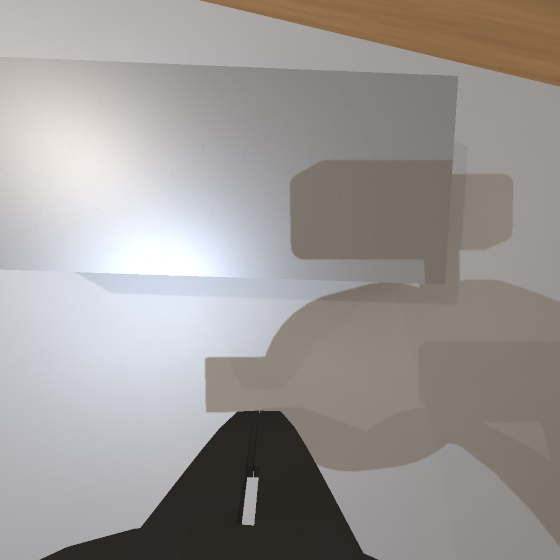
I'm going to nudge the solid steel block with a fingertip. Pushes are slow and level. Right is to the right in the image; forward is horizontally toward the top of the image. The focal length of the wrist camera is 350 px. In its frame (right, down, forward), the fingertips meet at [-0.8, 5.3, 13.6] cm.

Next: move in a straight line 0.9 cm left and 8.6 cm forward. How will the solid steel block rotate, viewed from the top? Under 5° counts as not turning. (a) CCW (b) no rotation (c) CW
b
